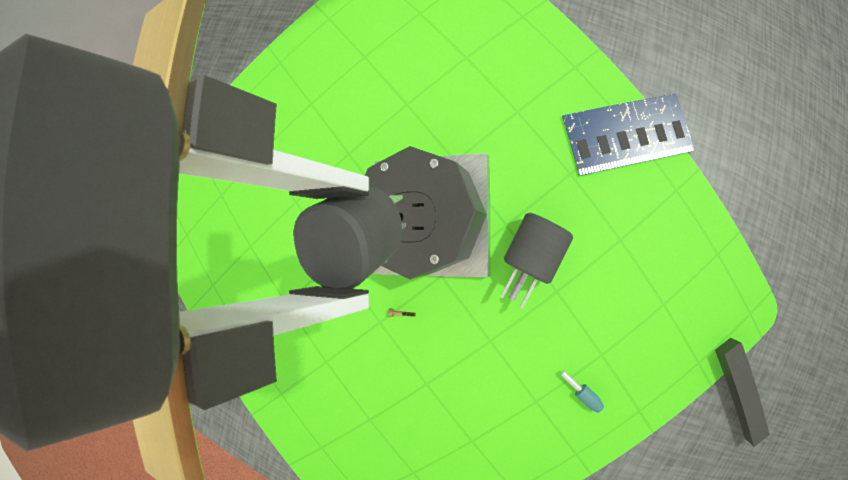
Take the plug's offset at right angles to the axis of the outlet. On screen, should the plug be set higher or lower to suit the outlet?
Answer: lower
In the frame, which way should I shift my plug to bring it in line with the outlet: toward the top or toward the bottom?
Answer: bottom
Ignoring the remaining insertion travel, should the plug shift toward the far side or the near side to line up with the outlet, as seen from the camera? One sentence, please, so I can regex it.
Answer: It should shift toward the far side.
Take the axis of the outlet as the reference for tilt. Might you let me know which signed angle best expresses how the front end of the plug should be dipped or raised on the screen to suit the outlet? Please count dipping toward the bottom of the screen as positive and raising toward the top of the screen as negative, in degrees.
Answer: +20°
